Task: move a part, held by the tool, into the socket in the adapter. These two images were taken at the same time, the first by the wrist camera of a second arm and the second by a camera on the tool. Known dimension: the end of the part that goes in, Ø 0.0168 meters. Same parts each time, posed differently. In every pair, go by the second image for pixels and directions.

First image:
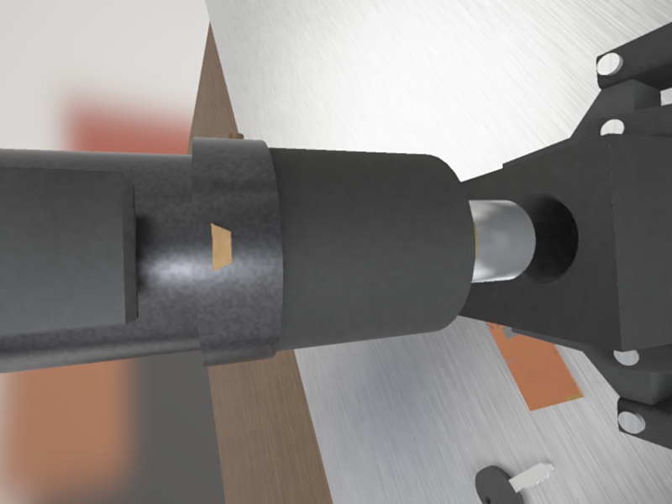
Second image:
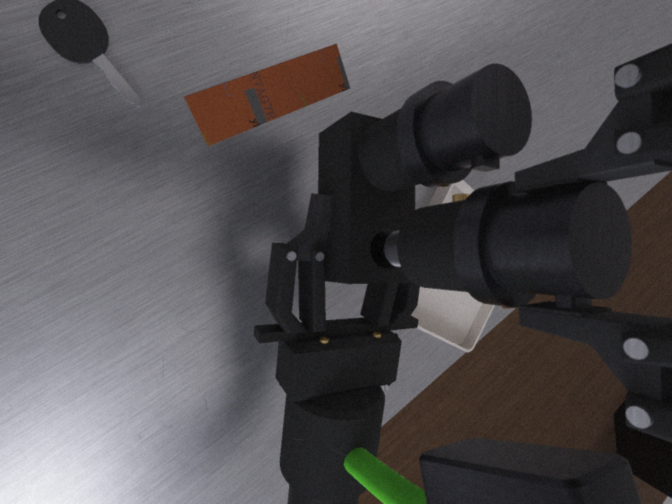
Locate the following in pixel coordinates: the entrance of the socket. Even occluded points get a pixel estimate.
(386, 249)
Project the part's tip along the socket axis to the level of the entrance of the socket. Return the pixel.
(386, 249)

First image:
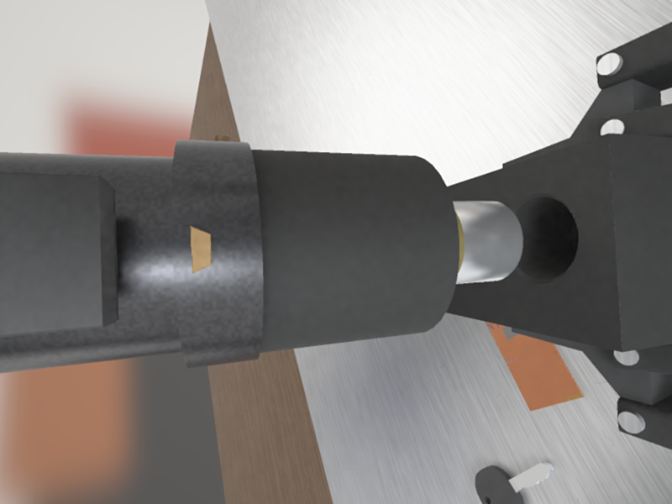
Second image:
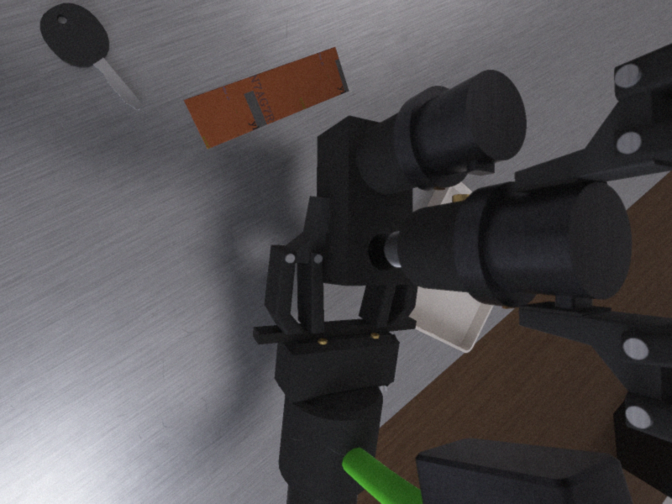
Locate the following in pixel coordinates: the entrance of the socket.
(384, 251)
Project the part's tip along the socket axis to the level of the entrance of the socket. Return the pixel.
(384, 249)

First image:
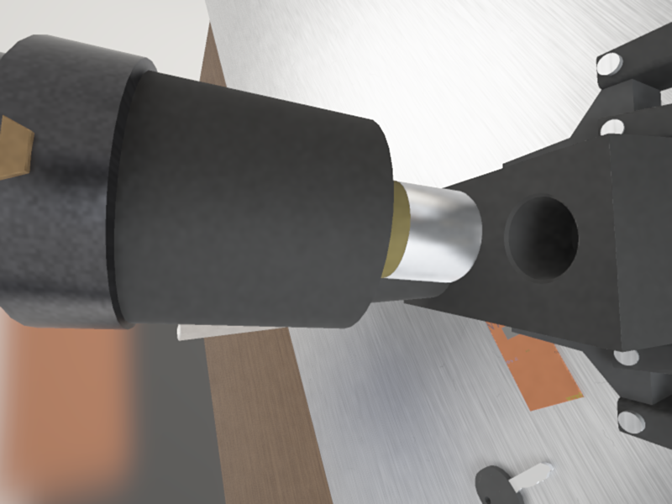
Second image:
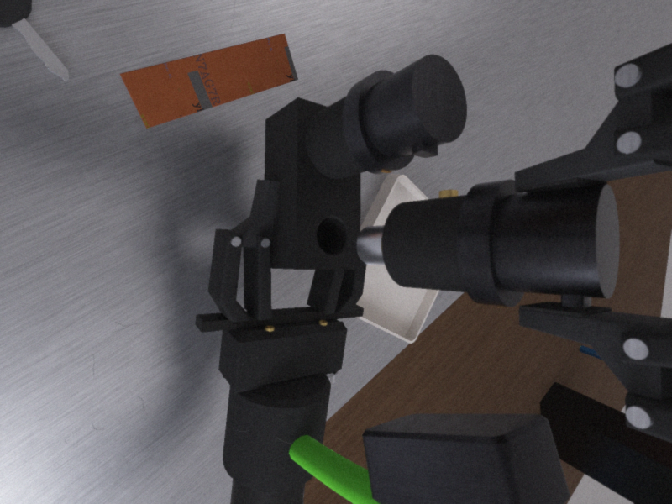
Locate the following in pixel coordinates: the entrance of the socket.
(332, 235)
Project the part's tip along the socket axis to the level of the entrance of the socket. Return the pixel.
(333, 247)

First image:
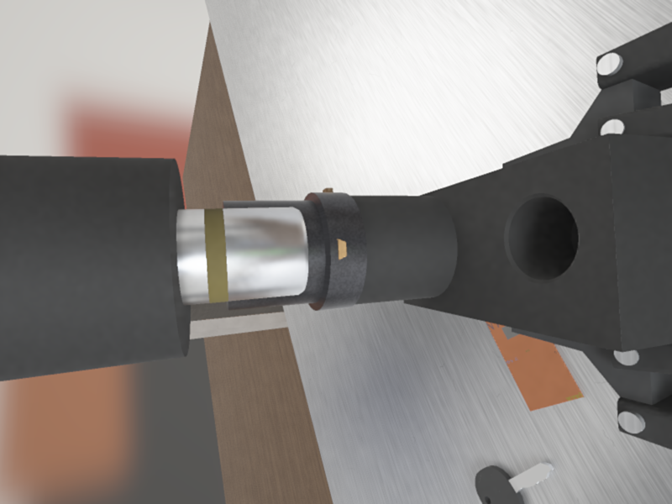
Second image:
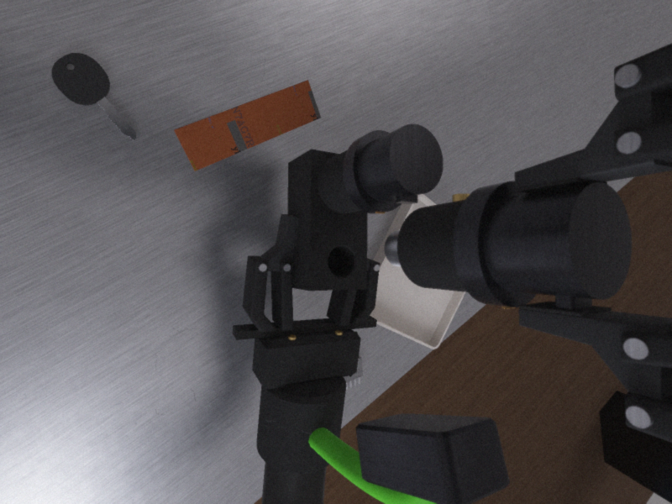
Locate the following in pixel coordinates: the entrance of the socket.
(342, 261)
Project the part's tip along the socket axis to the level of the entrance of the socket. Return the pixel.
(341, 250)

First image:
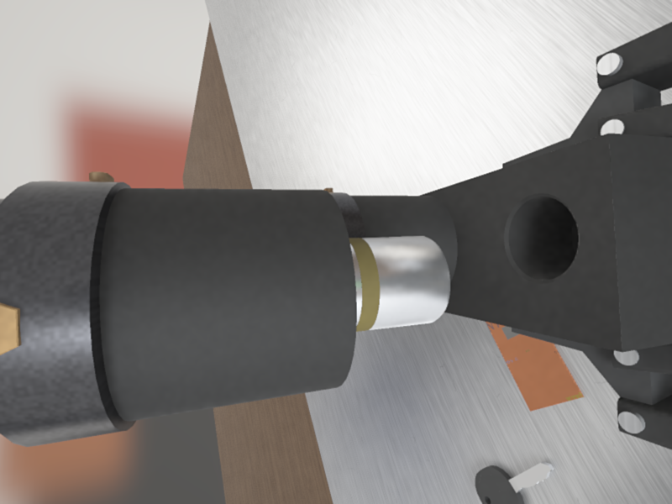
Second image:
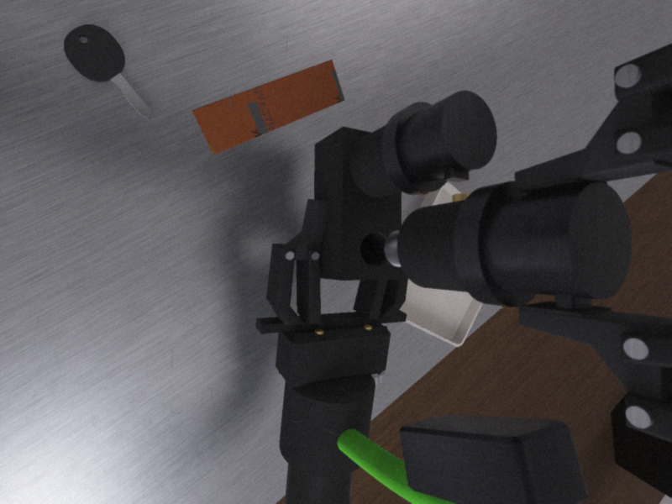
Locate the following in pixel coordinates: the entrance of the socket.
(375, 249)
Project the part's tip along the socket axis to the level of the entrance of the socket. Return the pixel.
(364, 249)
